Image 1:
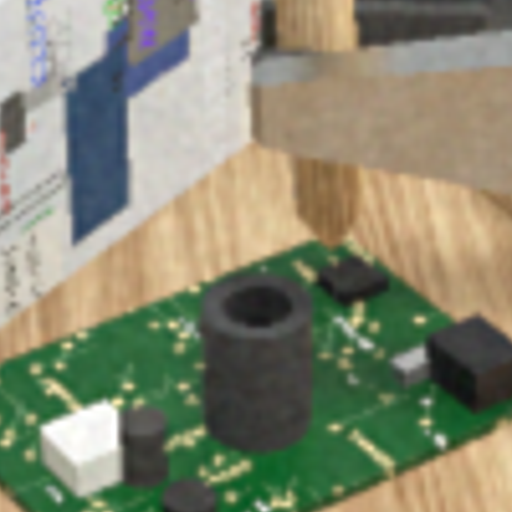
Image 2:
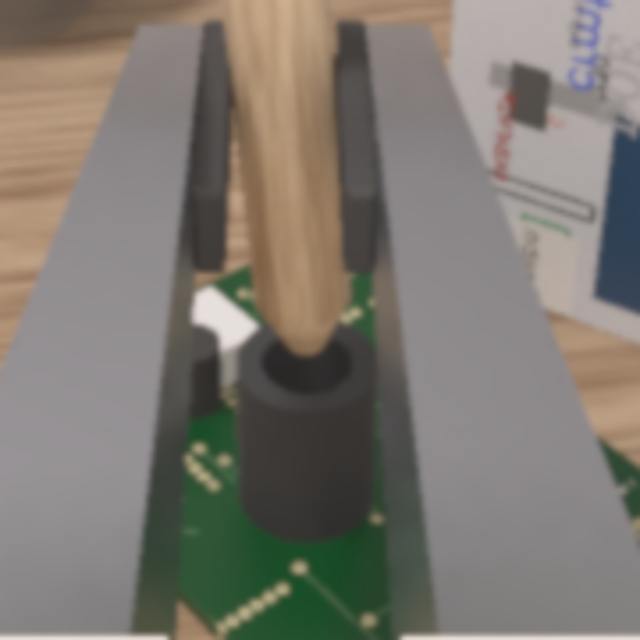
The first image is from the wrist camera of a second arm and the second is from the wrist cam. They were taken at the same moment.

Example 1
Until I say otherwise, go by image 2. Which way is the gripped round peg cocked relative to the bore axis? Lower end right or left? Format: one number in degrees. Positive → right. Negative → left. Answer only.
+5
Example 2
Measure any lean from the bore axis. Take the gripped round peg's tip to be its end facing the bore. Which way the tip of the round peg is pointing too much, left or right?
It points too much to the right.
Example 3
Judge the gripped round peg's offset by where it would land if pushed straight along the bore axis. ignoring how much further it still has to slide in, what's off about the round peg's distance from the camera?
it's too close
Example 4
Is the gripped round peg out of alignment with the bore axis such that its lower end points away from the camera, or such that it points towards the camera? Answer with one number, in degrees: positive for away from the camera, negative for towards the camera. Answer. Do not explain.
-5
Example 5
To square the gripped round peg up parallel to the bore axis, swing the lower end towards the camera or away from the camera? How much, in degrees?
Away, 5 degrees
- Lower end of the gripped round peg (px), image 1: [332, 238]
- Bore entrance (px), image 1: [257, 305]
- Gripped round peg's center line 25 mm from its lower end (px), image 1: [317, 50]
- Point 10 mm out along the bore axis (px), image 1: [257, 232]
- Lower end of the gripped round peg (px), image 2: [307, 343]
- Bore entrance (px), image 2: [307, 361]
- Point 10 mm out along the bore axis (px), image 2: [307, 276]
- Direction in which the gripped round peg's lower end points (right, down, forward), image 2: [0.08, 0.88, 0.47]
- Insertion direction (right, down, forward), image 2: [0.00, 0.84, 0.54]
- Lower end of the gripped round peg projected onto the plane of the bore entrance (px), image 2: [306, 427]
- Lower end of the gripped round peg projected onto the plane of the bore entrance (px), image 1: [330, 309]
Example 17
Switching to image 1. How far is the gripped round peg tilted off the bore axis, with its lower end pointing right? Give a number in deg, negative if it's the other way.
+5
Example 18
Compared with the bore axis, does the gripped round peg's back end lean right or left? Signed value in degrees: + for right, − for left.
-5
